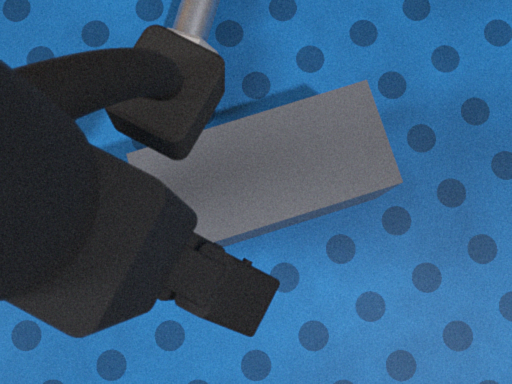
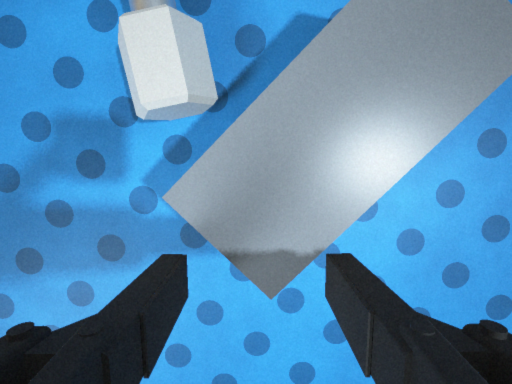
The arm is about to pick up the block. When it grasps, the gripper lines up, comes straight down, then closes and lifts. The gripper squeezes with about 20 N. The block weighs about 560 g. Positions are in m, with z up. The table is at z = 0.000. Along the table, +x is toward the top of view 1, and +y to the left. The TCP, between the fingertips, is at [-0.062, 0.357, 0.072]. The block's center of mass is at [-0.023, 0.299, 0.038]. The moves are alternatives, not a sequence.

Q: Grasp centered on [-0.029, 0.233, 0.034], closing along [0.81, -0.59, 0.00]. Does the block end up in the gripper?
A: No.

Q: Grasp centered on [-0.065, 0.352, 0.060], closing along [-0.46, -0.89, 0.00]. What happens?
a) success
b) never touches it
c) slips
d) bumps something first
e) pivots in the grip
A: c

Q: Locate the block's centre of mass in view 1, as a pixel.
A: [263, 178]

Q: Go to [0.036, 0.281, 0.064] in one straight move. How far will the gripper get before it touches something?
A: About 0.006 m
